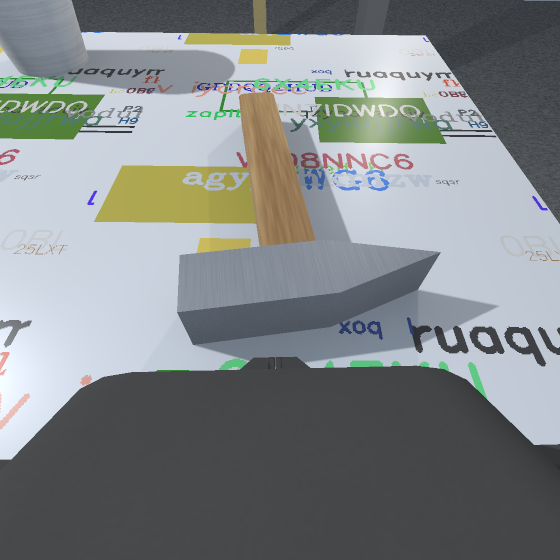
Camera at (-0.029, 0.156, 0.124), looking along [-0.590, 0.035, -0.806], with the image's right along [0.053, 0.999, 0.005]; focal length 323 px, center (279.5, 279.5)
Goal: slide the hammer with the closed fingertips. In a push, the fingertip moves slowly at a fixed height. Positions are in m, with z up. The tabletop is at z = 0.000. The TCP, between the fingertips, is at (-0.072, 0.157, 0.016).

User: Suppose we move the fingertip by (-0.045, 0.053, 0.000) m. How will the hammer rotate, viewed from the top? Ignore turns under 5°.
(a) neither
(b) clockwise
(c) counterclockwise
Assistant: c

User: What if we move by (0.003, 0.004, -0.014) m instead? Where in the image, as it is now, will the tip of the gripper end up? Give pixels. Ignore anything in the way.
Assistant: (286, 384)
